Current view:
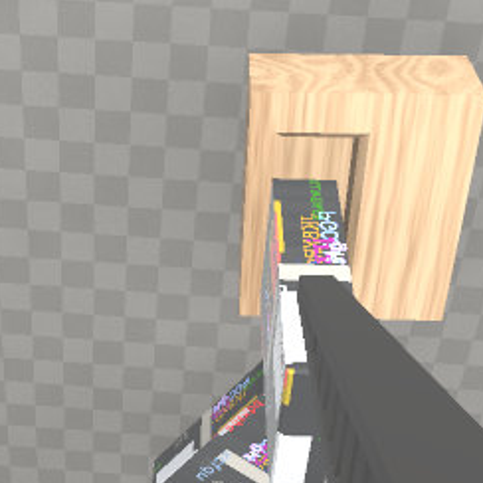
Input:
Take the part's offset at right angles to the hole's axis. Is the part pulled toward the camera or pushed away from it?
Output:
pushed

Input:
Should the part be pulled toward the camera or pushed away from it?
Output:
pulled

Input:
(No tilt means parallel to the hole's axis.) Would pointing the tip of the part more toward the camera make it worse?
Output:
Yes

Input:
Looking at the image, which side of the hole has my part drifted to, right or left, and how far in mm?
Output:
Left, 4.3 mm
